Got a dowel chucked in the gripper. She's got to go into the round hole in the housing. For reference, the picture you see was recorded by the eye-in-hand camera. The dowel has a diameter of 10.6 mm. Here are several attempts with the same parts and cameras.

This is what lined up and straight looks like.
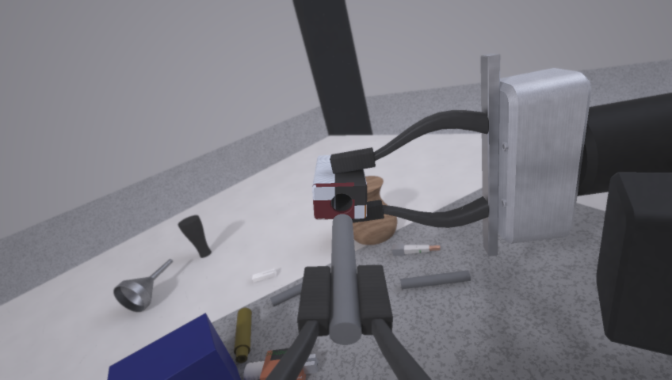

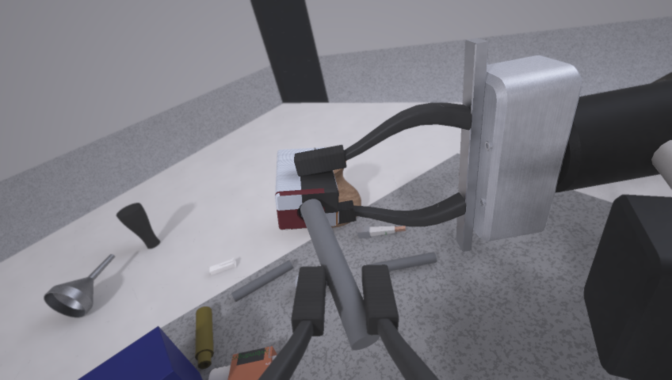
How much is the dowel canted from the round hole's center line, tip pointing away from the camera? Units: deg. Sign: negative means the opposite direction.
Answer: -11
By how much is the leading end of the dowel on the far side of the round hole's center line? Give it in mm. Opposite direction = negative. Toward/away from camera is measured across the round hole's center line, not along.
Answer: -5
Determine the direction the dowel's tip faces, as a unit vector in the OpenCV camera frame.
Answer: [-0.34, -0.65, 0.68]

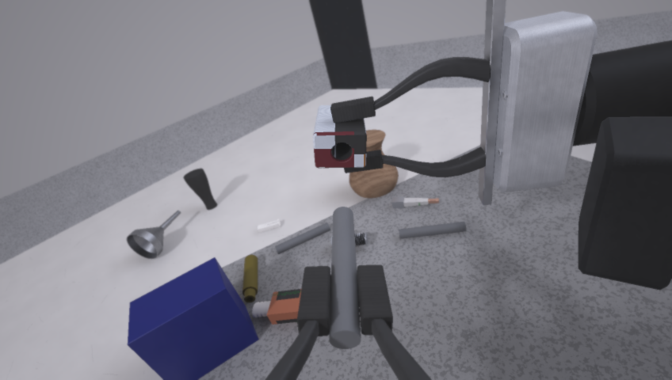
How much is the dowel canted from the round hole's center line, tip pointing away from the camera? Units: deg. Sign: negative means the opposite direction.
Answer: 1
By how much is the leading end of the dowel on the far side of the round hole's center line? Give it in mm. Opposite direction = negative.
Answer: 15
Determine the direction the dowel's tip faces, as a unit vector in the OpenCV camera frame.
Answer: [0.00, -0.54, 0.84]
